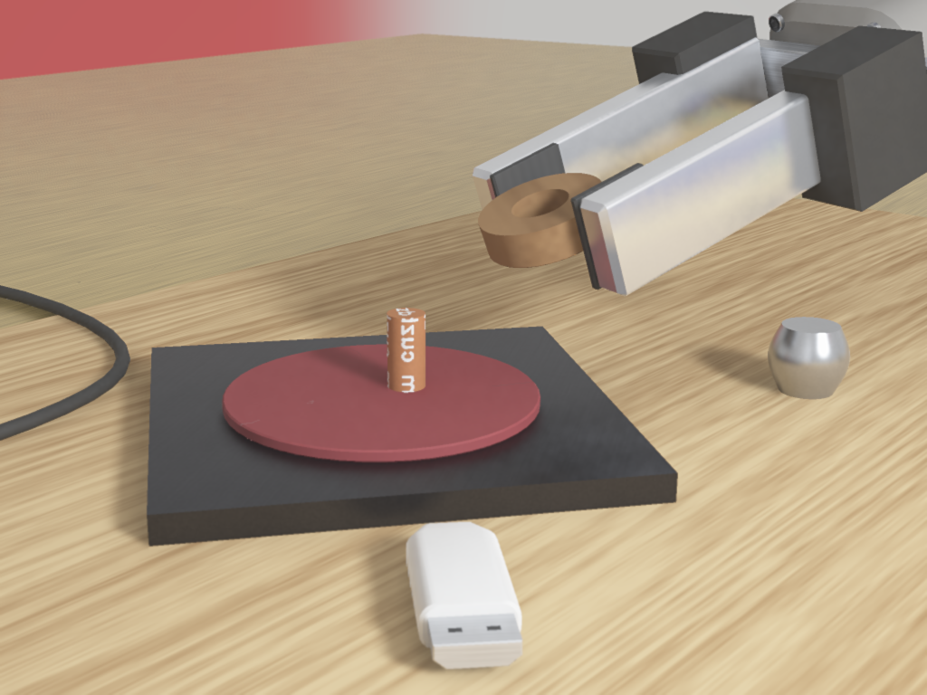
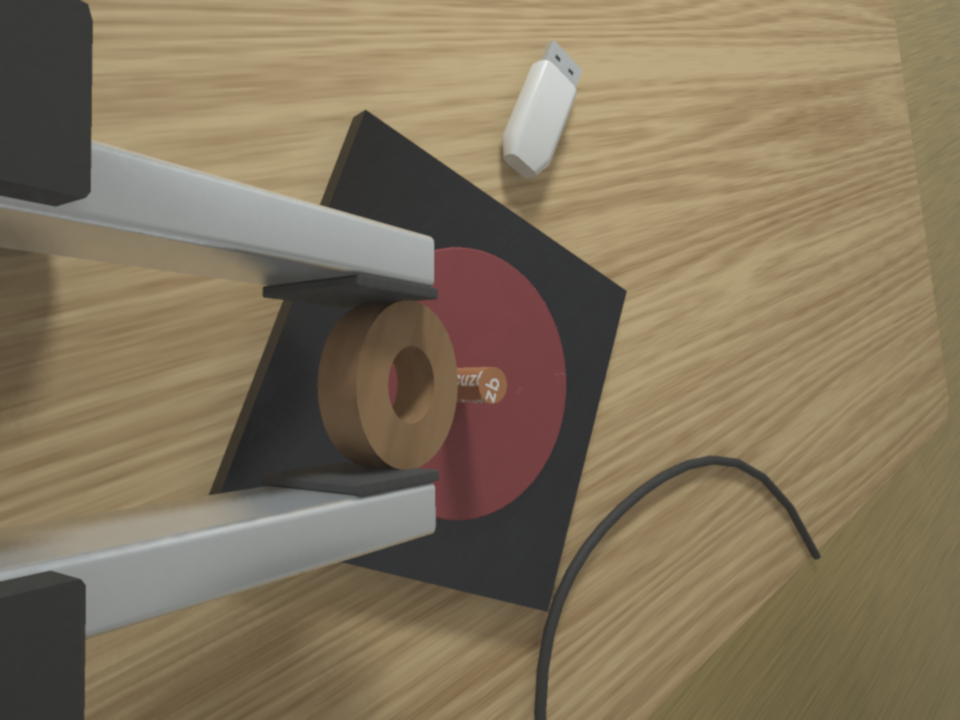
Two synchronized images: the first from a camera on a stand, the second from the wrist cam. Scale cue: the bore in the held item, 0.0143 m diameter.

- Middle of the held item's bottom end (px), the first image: x=550, y=235
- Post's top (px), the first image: x=406, y=313
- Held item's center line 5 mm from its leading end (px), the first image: x=544, y=217
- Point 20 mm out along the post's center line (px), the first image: x=405, y=227
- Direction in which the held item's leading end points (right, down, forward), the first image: [0.30, 0.83, 0.46]
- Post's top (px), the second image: x=493, y=385
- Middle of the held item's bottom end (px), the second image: x=374, y=384
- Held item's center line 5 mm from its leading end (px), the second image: x=395, y=384
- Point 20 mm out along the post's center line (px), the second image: x=550, y=385
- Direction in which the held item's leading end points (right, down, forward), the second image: [-0.86, 0.01, 0.51]
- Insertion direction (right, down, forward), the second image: [-0.62, 0.03, 0.79]
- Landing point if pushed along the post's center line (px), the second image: x=341, y=384
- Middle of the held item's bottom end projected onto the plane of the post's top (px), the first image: x=548, y=289

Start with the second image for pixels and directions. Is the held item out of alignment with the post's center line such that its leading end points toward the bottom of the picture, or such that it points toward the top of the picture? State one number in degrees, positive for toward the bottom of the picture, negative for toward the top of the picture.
0

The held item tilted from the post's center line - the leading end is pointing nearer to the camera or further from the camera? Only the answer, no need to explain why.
Nearer

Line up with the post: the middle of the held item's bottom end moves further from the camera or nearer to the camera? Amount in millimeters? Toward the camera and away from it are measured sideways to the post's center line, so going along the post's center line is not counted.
Further, 40.2 mm

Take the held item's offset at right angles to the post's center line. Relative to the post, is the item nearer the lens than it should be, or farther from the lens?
Nearer

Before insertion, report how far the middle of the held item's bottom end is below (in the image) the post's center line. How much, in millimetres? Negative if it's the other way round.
-0.1

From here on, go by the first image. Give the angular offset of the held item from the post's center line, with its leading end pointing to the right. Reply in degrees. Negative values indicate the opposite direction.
18

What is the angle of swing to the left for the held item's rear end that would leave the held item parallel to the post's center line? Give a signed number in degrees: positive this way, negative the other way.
-18
